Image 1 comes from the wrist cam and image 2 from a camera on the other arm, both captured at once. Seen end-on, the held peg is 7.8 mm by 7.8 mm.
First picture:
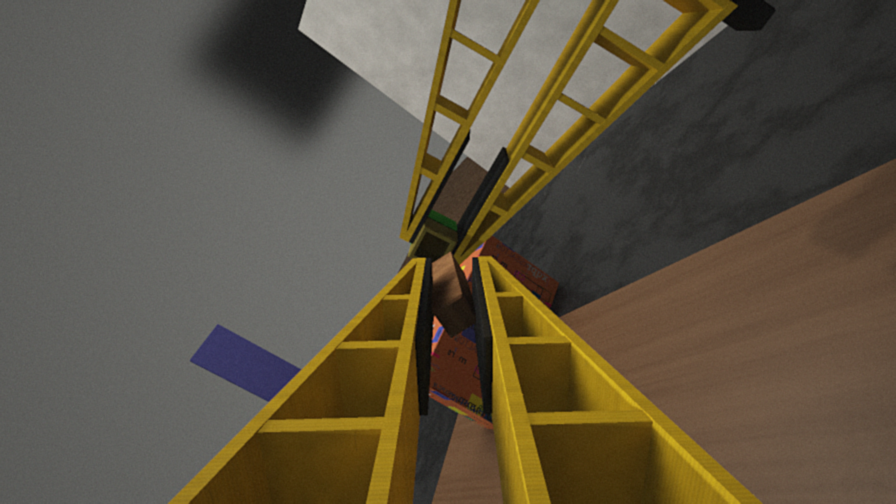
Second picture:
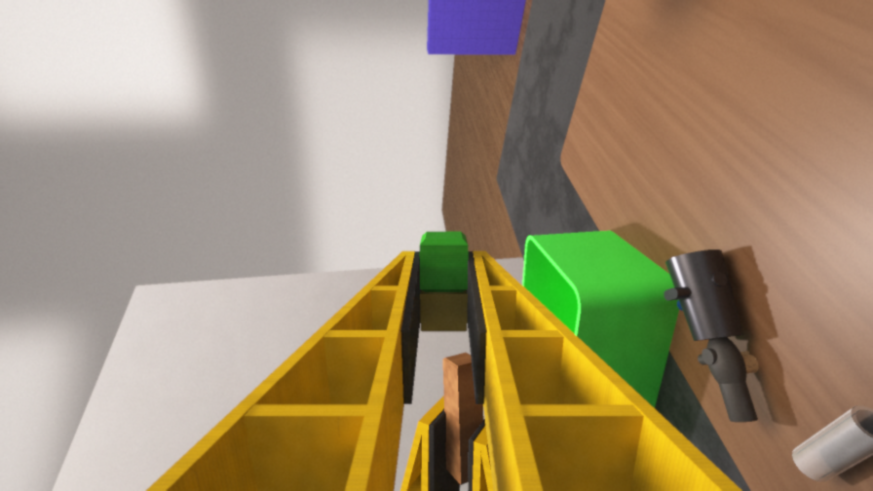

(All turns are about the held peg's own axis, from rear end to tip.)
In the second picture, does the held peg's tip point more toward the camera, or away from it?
toward
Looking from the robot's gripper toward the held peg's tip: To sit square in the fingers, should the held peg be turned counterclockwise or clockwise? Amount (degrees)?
clockwise, 31 degrees
